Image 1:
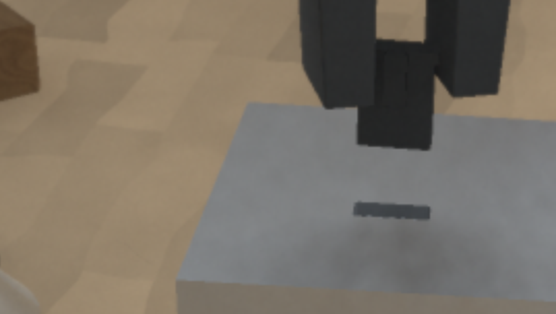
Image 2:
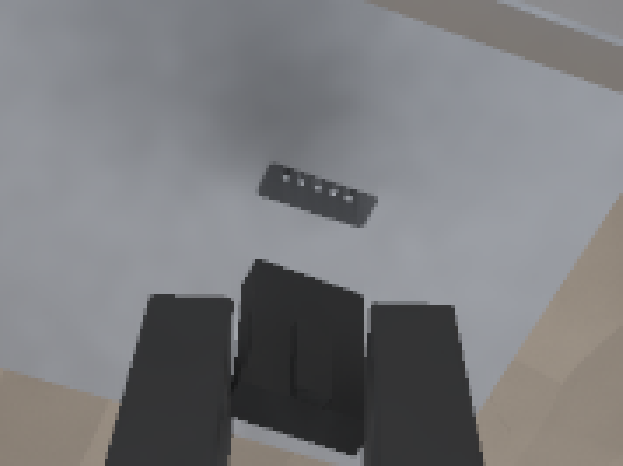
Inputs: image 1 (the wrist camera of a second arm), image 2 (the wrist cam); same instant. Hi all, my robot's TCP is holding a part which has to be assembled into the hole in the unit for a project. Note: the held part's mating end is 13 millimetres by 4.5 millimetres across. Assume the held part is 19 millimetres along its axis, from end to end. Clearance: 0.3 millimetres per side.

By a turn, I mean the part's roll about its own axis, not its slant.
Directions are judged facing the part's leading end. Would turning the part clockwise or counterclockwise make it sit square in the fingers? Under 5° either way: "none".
Clockwise
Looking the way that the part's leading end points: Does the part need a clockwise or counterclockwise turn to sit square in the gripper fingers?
Counterclockwise
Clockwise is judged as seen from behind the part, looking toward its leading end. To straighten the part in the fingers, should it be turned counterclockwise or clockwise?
Counterclockwise
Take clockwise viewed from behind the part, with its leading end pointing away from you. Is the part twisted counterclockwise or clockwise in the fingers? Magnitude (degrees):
22° clockwise
